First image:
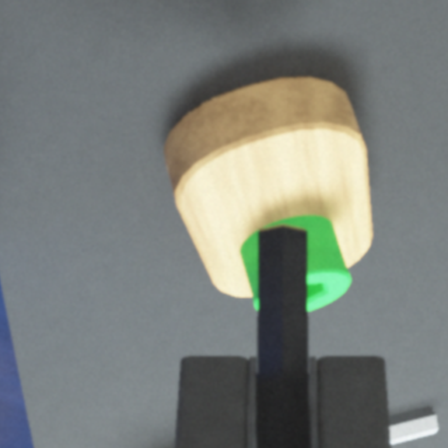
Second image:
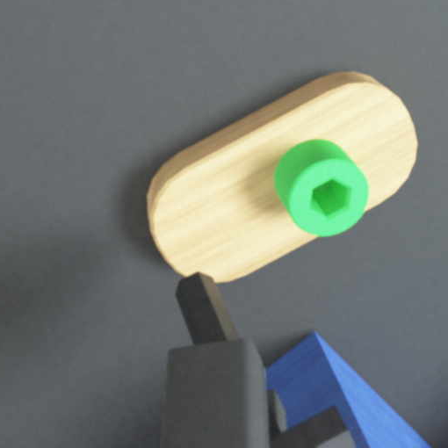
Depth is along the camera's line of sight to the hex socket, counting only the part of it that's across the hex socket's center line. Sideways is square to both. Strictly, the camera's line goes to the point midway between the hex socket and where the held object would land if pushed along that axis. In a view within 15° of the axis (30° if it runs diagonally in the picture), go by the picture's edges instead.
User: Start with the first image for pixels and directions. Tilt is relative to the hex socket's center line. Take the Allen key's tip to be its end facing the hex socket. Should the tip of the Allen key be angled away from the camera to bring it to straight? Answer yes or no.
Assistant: yes
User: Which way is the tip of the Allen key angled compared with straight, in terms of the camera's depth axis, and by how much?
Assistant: Toward the camera, 2°
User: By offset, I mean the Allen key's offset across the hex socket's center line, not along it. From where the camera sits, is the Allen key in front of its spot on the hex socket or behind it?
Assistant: in front
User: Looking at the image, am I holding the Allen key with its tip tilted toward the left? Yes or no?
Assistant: No
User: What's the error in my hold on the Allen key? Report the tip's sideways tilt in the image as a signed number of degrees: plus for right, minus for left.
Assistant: 16°
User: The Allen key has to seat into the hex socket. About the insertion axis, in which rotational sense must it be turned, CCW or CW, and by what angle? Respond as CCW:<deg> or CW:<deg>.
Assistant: CCW:6
